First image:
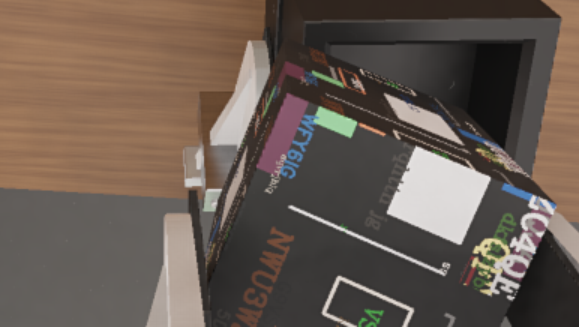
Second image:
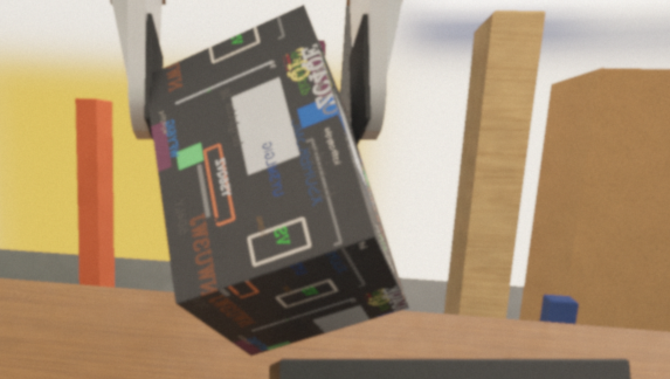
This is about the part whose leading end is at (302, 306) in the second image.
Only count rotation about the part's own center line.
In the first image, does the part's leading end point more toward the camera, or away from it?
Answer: Away
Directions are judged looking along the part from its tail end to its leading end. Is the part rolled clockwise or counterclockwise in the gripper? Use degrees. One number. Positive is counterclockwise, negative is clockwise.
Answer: -21.9
